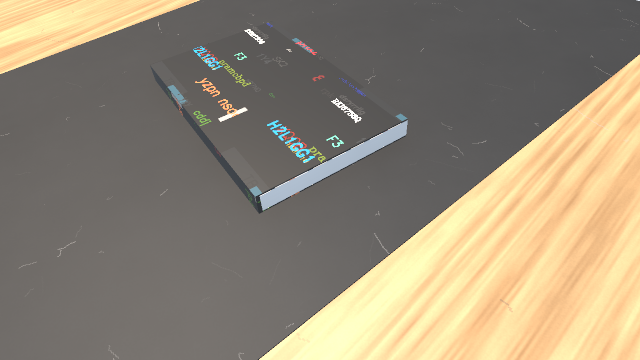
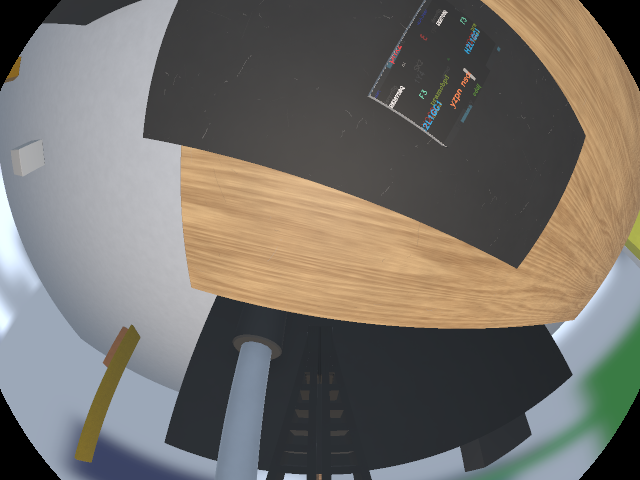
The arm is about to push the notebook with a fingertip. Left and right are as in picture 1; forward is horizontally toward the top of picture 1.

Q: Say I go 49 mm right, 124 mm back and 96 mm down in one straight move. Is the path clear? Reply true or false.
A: true
